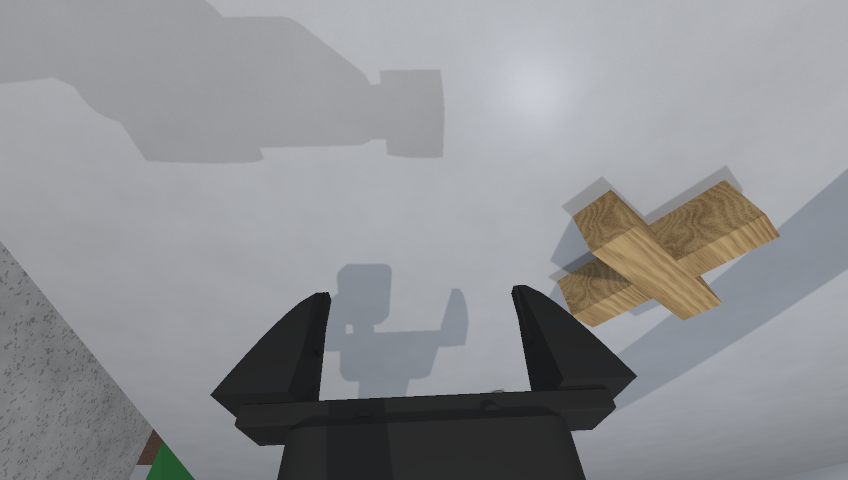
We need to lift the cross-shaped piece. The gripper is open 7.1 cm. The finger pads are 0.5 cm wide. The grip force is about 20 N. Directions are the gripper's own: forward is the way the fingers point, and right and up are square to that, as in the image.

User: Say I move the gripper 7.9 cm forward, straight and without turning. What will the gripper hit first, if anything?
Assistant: The table
